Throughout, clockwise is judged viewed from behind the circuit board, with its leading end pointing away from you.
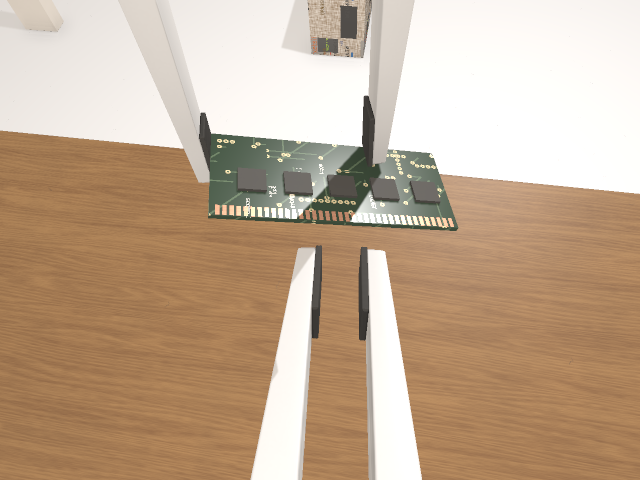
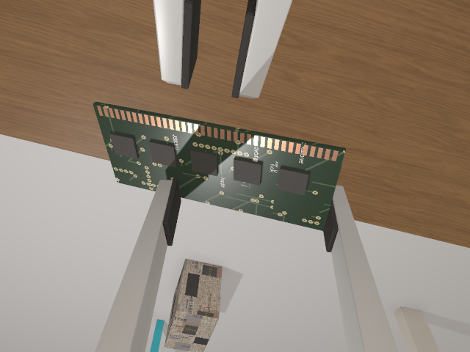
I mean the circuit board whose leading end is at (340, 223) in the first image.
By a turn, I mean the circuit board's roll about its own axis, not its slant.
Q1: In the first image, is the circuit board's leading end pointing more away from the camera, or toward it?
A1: toward
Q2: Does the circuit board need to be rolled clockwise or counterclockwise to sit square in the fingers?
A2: clockwise
